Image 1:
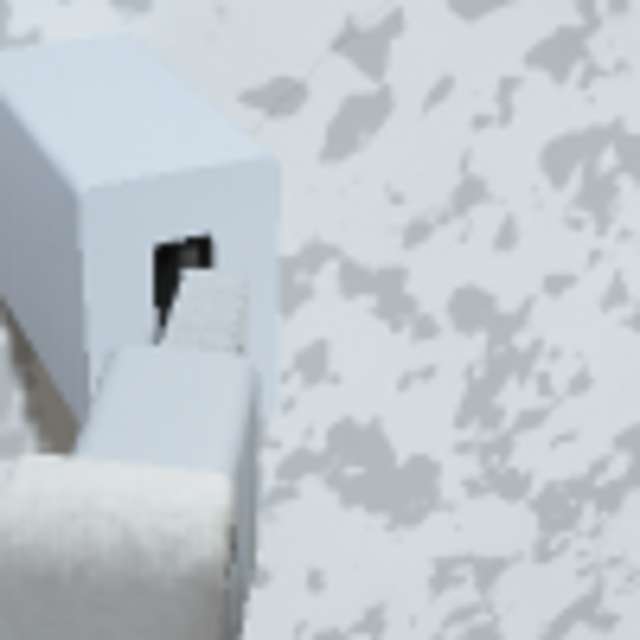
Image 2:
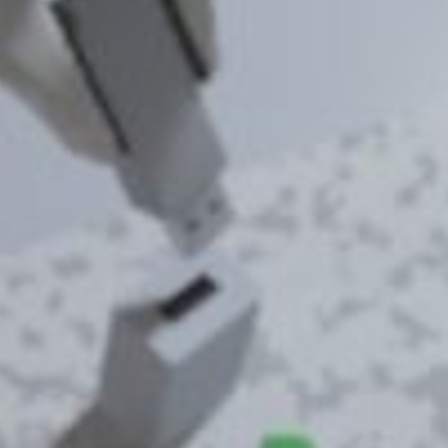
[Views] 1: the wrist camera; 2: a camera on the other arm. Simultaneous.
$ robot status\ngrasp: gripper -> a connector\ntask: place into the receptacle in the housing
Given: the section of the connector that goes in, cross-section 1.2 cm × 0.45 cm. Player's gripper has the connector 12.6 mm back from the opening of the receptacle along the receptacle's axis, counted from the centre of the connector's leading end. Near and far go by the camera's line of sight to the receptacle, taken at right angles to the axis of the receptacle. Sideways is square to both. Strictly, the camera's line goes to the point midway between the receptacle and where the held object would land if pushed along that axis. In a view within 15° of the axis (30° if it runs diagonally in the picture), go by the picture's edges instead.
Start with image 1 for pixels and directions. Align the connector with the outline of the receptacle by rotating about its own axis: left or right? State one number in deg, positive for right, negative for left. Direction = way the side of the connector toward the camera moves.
0

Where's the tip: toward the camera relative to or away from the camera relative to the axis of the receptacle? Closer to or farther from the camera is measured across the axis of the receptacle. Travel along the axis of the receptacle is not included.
toward

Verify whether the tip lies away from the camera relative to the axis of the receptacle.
no

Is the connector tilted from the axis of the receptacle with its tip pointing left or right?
right

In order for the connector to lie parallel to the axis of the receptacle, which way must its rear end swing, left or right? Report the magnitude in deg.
right, 31°
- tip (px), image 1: x=218, y=339
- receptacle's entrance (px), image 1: x=184, y=310
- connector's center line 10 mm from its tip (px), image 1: x=192, y=432
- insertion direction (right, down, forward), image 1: [-0.56, -0.50, 0.66]
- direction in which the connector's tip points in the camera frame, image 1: [-0.02, -0.65, 0.76]
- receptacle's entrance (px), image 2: x=188, y=298
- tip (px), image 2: x=207, y=237
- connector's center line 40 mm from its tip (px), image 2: x=119, y=52
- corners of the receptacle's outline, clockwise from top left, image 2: x=154, y=308, x=204, y=270, x=223, y=288, x=173, y=326
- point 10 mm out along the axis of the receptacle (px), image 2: x=196, y=267
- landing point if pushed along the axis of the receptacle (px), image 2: x=197, y=277
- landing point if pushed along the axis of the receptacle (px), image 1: x=156, y=265
